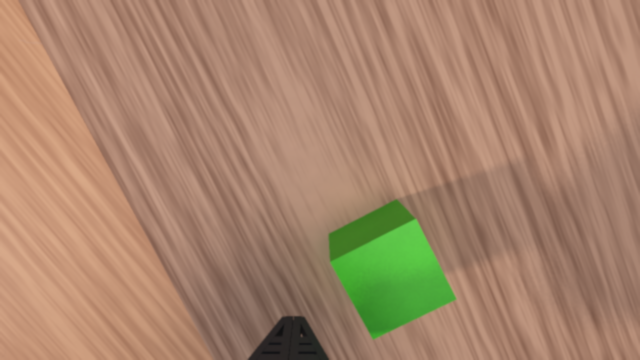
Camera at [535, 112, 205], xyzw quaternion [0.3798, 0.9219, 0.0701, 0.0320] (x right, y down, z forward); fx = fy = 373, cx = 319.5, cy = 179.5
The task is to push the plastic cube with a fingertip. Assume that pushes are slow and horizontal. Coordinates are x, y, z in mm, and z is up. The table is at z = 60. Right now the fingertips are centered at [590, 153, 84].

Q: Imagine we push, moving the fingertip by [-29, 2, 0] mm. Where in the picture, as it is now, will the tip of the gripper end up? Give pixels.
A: [358, 269]

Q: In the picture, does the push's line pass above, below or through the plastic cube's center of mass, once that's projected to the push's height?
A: Above it

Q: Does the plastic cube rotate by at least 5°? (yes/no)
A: yes
